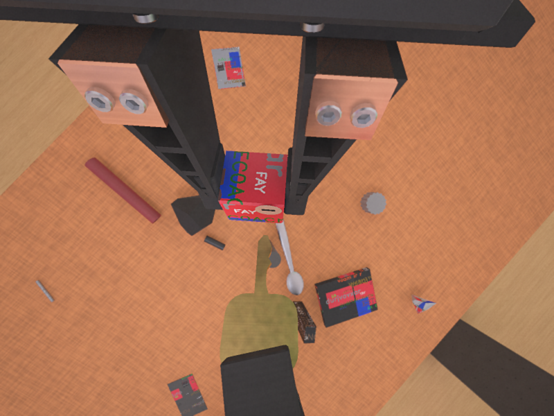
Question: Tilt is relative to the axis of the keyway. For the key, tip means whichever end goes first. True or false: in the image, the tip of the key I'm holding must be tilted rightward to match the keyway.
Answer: True
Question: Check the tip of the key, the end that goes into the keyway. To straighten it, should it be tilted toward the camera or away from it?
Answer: Toward the camera
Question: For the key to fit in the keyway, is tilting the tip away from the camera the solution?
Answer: No
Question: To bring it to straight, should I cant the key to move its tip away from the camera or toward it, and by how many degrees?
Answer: Tip toward the camera, 16°
